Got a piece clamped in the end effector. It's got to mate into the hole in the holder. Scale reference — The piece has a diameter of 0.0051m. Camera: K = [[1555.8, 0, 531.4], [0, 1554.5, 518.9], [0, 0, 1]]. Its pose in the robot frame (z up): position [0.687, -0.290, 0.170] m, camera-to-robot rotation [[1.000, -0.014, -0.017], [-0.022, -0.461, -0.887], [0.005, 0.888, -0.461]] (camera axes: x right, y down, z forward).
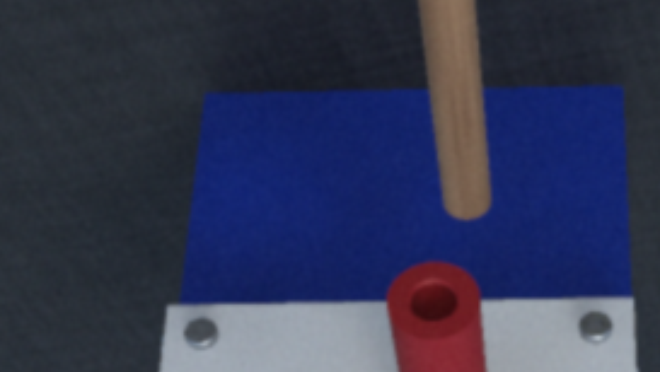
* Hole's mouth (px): [433, 300]
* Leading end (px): [467, 200]
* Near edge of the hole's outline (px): [435, 319]
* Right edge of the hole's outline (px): [456, 297]
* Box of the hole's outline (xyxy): [410, 281, 456, 319]
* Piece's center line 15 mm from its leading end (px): [457, 101]
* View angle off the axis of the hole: 36 degrees
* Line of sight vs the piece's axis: 40 degrees
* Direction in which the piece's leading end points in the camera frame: [0.03, 0.47, 0.88]
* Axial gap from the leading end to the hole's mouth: 20.1 mm
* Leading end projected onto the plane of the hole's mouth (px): [477, 309]
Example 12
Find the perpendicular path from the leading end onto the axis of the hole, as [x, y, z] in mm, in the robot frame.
[-5.2, 0.0, -1.5]
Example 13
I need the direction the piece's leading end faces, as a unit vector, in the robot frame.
[0.01, -1.00, 0.01]
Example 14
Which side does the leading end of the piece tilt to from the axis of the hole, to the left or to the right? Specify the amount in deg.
1 degree right
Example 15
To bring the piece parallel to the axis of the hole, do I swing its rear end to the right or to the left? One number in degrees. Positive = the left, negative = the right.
-1
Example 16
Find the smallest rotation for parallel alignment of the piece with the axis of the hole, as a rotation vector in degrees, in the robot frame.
[1, 0, -1]
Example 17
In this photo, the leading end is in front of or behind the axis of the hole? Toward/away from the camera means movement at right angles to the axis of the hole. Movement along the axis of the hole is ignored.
In front
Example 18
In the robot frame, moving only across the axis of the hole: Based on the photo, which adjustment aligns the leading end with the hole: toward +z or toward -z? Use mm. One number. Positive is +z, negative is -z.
-1.5
